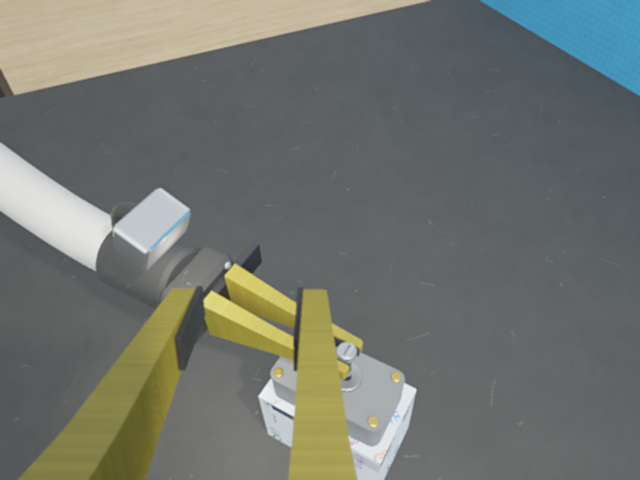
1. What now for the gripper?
It's lined up and straight, so push it straight in.

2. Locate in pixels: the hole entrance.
(346, 375)

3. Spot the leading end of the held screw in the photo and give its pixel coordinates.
(347, 372)

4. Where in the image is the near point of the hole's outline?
(346, 380)

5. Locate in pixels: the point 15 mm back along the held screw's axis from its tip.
(347, 360)

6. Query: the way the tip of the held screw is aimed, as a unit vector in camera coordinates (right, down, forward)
[0.04, 0.69, 0.72]

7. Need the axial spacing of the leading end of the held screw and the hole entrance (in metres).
0.0029

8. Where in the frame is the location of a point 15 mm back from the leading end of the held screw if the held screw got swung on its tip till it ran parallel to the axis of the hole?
(347, 360)

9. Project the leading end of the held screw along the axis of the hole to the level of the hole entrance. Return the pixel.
(347, 375)
